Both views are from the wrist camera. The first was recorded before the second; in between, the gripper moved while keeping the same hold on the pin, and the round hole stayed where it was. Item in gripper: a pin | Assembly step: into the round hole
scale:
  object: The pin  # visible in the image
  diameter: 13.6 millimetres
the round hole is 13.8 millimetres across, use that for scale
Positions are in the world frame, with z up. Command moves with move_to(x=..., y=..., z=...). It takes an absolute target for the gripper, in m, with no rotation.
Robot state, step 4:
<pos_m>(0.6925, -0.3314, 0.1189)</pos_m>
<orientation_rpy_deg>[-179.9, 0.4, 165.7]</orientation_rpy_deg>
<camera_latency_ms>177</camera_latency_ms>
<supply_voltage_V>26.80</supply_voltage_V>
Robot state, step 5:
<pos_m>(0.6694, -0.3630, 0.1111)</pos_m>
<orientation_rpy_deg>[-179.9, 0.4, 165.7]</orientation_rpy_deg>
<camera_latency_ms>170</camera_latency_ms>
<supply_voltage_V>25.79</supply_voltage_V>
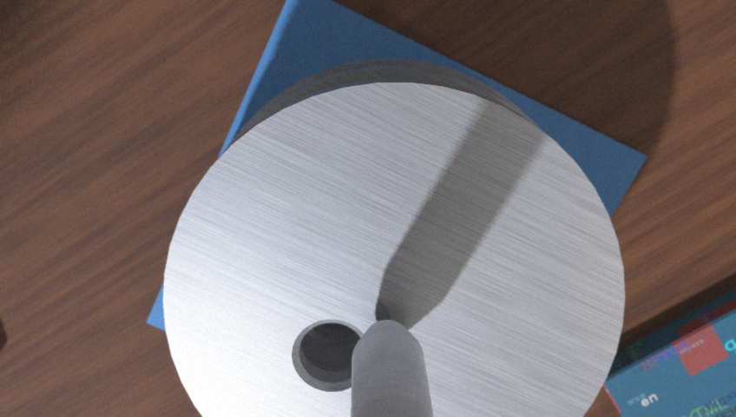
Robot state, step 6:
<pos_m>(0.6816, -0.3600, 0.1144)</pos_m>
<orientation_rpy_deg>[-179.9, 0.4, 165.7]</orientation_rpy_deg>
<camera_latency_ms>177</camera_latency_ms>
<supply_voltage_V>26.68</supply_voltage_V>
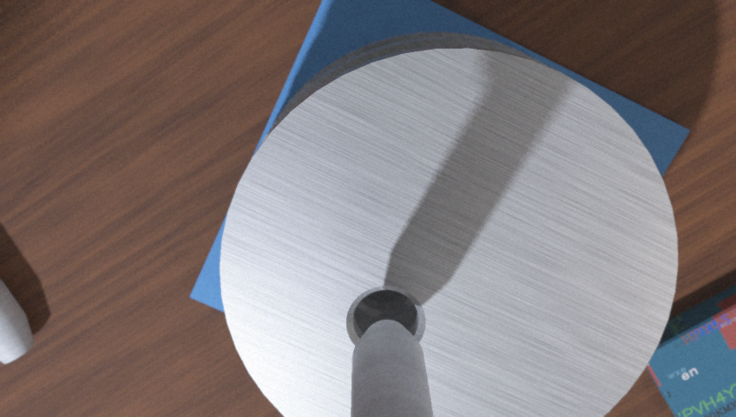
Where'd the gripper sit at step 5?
(0.6694, -0.3630, 0.1111)

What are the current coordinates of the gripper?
(0.6816, -0.3600, 0.1144)
